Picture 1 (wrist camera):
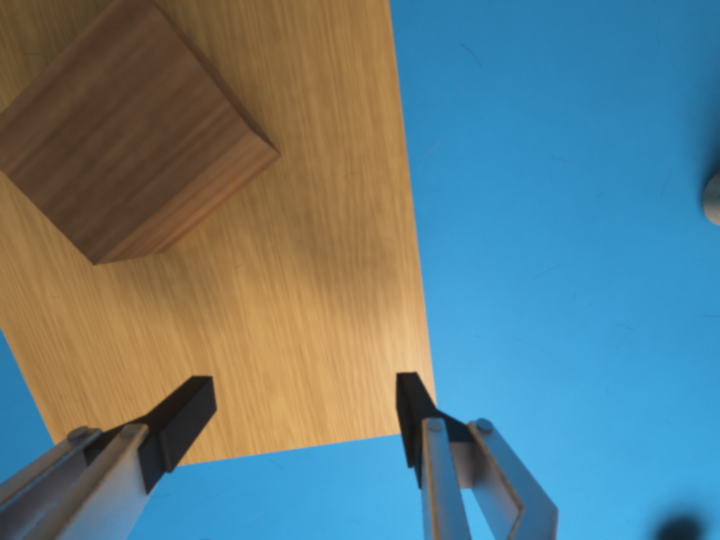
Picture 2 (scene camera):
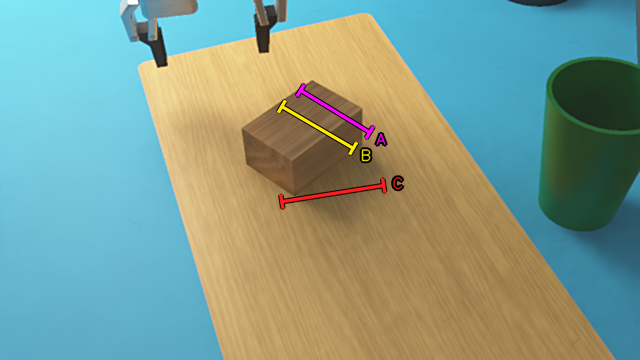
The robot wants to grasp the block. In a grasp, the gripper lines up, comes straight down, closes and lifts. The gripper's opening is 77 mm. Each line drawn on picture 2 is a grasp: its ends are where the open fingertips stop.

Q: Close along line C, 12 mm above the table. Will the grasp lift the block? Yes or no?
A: No
